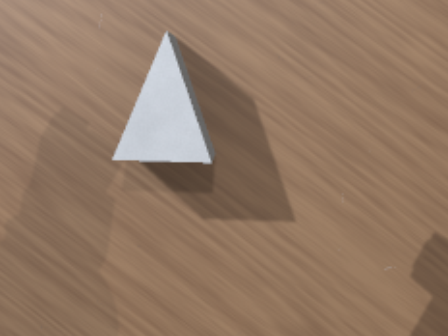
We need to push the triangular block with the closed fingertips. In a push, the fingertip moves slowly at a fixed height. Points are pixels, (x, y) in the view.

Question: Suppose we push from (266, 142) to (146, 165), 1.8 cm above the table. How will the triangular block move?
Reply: It slides, and turns clockwise by about 65° (seen from above).
